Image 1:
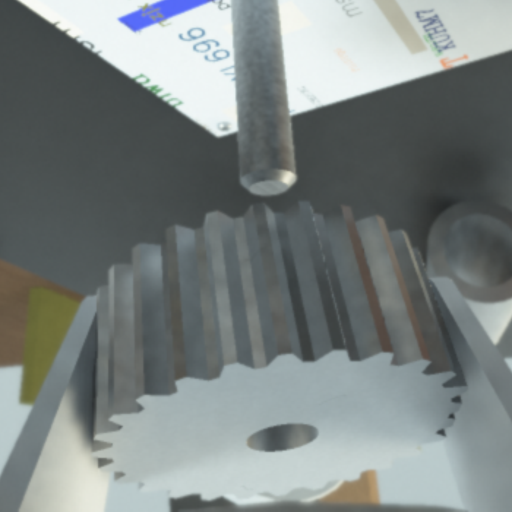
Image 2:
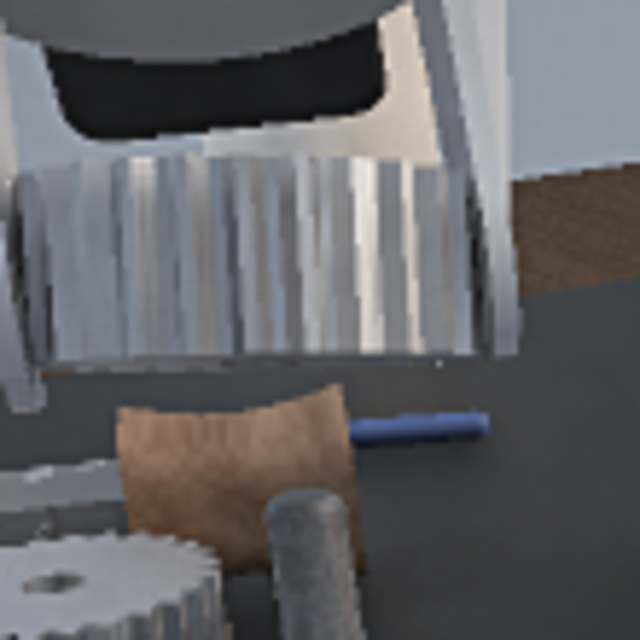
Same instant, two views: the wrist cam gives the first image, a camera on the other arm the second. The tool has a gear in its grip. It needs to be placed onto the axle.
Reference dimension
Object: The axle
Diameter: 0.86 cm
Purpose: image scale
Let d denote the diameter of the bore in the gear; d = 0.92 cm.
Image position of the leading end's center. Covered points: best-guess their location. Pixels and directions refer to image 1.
(260, 300)
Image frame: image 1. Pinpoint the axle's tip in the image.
(268, 188)
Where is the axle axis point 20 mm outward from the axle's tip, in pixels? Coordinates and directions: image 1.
(279, 324)
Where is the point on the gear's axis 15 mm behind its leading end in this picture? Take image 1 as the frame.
(277, 407)
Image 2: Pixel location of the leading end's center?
(259, 362)
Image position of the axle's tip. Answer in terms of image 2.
(302, 495)
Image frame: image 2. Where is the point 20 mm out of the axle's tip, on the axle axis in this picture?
(276, 315)
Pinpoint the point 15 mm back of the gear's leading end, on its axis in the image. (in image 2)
(251, 218)
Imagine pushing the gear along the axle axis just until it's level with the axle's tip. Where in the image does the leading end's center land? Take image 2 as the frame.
(281, 505)
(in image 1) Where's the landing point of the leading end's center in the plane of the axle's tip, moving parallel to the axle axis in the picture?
(253, 195)
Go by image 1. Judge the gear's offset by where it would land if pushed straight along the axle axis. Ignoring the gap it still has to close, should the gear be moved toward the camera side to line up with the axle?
Yes
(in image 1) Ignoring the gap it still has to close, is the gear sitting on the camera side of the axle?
No
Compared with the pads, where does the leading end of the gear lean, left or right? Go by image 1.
left
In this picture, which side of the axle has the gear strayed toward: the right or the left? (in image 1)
It has strayed toward the left.
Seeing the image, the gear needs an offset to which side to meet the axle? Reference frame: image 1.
The right
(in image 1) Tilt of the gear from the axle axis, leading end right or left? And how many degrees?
left, 5 deg
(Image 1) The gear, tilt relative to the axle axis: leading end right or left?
left
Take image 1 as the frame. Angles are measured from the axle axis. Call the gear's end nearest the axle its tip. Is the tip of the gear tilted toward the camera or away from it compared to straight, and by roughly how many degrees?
Away from the camera, 15°
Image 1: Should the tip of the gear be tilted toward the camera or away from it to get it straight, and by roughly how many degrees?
Toward the camera, 15°
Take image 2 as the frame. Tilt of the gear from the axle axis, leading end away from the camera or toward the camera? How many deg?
toward, 15 deg
